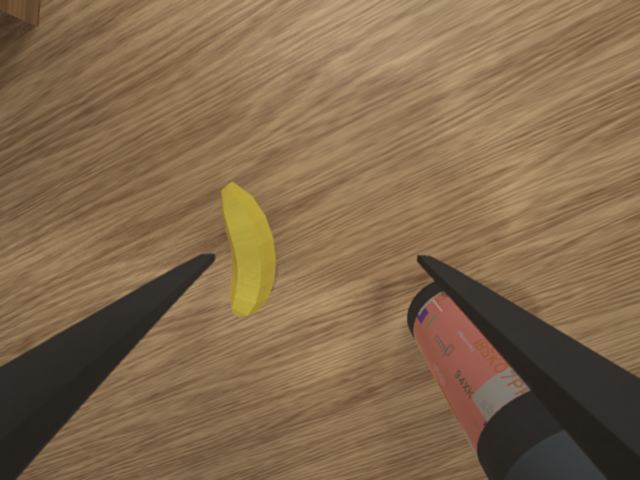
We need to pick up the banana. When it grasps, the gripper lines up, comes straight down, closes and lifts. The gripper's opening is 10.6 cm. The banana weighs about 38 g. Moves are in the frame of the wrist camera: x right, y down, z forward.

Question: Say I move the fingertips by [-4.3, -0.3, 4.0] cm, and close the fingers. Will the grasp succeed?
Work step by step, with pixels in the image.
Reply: Open fingertips: [175, 247] and [332, 248]
Their height above the table: 0.7 cm
Way in: clear.
The fingers overlap it by 1.8 cm from their tips.
Width at the pads: 2.8 cm
Once gripped, the pads press on it head-on.
Weight: about 38 g
Center of mass: [248, 258], 0.6 cm horizontally from the middle of where it's gripped
The pads can hold that.
Answer: Yes.
